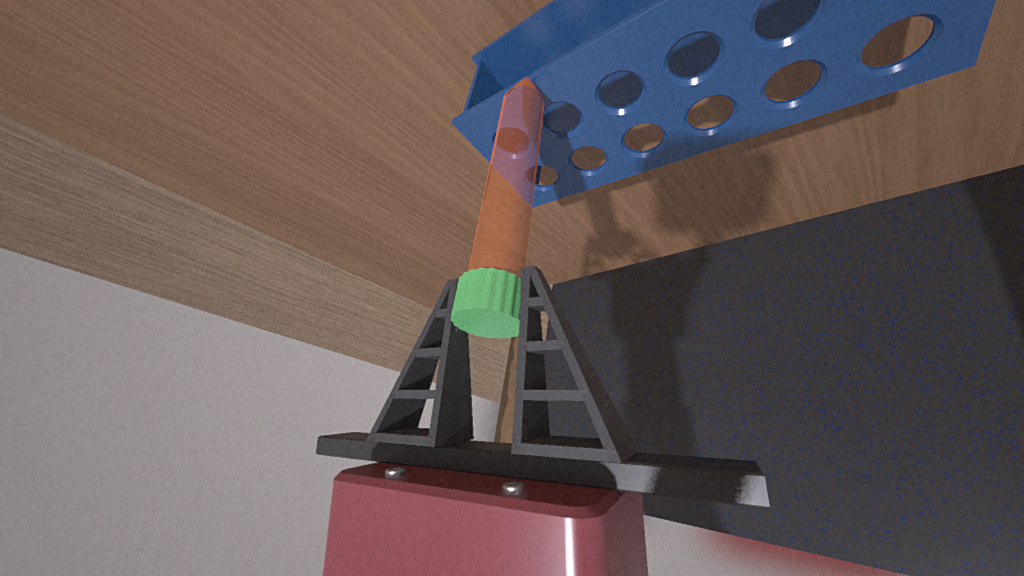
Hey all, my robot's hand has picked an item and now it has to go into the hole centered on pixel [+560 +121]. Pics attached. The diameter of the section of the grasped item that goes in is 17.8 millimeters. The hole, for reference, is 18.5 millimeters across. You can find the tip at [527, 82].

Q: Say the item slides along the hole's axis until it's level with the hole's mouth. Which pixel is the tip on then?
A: [527, 82]
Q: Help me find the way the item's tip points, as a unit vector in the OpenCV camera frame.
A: [0.12, -0.87, 0.47]
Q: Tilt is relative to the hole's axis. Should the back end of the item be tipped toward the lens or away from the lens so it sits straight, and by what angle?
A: Away from the lens, 3.3°
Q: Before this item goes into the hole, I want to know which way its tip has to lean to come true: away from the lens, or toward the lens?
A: Toward the lens
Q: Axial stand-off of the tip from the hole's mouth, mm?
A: 0.3 mm
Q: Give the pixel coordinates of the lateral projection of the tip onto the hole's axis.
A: [560, 121]
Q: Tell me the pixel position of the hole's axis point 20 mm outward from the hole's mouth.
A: [556, 151]
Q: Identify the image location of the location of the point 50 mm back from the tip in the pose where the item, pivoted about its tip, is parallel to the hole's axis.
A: [509, 167]
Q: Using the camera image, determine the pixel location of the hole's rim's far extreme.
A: [557, 136]
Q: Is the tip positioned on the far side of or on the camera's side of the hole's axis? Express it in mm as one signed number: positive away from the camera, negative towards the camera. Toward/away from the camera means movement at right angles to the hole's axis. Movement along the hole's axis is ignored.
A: -17.4
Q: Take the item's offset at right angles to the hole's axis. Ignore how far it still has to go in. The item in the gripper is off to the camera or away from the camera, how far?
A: To the camera, 17.4 mm.
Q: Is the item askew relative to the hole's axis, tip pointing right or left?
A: Left
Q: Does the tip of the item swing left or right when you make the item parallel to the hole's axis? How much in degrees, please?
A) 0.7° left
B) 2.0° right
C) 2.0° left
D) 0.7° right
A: B
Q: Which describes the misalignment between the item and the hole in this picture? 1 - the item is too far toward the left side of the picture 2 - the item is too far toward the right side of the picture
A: 1
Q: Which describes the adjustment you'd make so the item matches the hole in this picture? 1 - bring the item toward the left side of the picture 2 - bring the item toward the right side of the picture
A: 2
